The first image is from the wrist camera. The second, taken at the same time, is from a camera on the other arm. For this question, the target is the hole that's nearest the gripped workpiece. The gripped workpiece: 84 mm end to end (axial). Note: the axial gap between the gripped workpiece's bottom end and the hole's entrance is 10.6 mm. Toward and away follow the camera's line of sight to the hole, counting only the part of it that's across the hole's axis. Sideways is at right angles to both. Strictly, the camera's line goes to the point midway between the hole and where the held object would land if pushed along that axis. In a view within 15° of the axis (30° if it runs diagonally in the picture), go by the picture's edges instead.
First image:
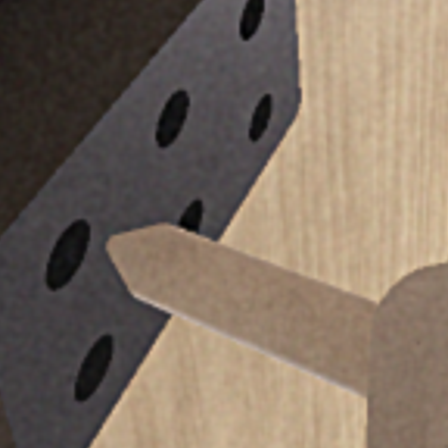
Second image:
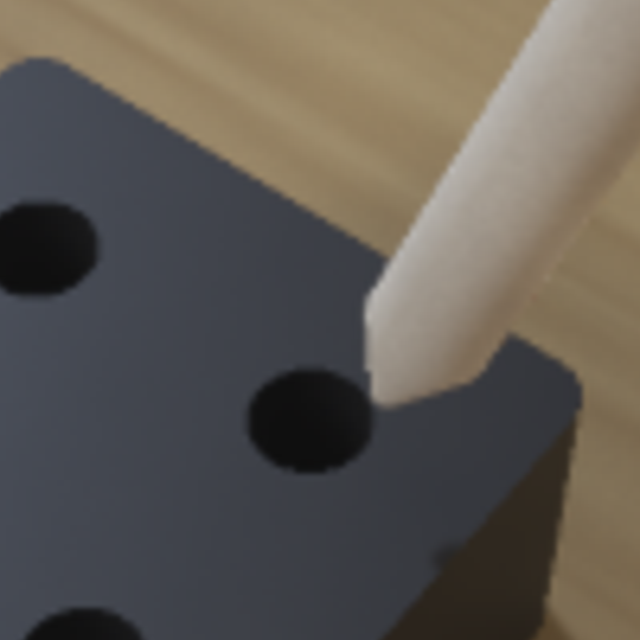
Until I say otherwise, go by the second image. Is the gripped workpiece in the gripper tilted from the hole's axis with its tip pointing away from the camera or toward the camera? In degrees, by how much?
1° away
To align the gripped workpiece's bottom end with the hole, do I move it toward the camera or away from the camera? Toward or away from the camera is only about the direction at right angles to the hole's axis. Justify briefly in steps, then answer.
The second image: tip at [386, 394], hole at [310, 420]
The first image: tip at [113, 244], hole at [68, 254]
Let g be the gap along the axis, d the offset away from the second image's camera, and s the offset to the right in the second image
s ≈ 6.7 mm
In the second image it looks 2.3 mm out along the axis: 0.57 g + 0.82 d - 0.02 s = 2.3
In the first image it looks 6.0 mm out along the axis: 0.88 g + 0.05 d - 0.47 s = 6.0
Solving: g = 10.6 mm, d = -4.4 mm
=> away
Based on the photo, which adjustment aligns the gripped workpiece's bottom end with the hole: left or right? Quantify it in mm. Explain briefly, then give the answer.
Tip at [386, 394], hole at [310, 420]
Gap along the axis ≈ 10.6 mm
Pushed straight in, it lands at [382, 463]
Its miss has a component of 73.6 px right
Scale that way ≈ 11.07 px/mm
Offset = 73.6 / 11.07 = 6.6 mm
=> 6.6 mm left
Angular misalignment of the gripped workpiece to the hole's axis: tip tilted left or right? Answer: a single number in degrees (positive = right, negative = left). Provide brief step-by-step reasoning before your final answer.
Tip at [386, 394]
30 mm back along its center line: [524, 184]
If it were straight, that would be at [399, 162]
The difference has a component of 126.7 px right
At about 13.12 px/mm, that's 126.7 / 13.12 = 9.7 mm
Its tail end leans asin(9.7 / 30) = 19° that way, so its tip points left
=> -19
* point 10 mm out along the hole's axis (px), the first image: [117, 273]
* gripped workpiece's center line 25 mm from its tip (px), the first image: [221, 288]
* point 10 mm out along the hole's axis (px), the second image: [310, 354]
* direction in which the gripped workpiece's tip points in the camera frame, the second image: [-0.31, 0.42, 0.85]
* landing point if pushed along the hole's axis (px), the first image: [60, 224]
